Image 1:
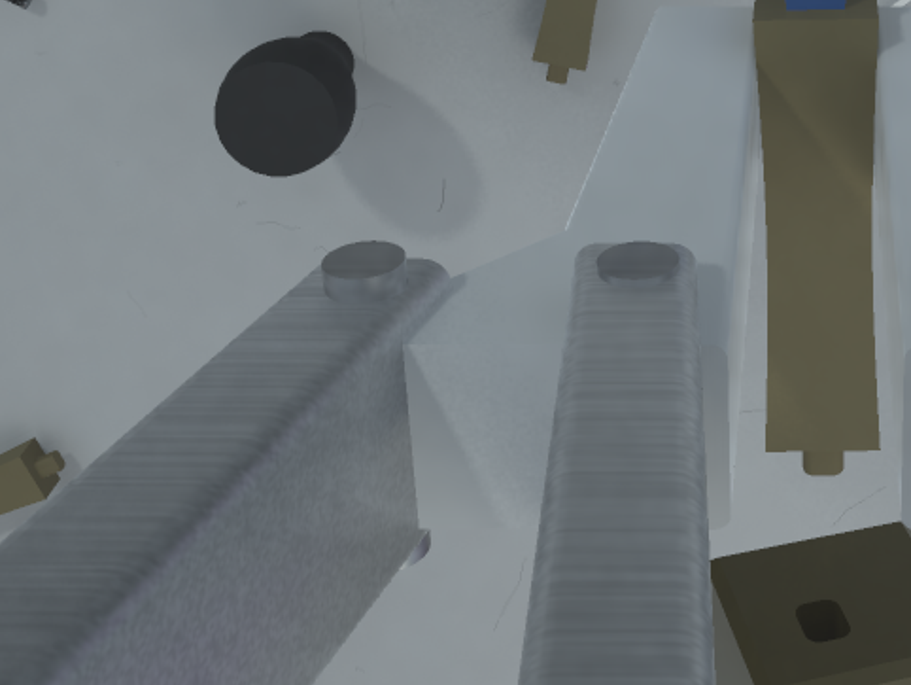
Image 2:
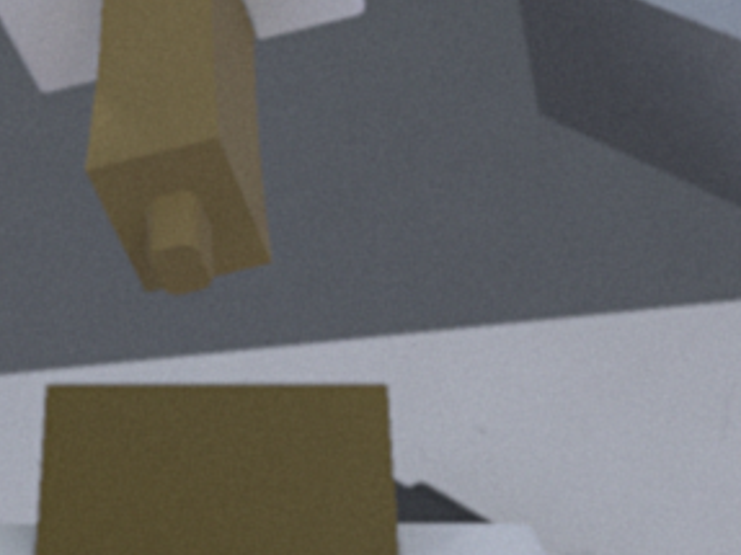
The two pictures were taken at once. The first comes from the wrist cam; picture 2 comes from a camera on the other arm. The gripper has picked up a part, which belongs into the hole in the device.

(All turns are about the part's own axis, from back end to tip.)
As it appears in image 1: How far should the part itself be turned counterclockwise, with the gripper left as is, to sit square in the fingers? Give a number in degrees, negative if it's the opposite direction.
0.0
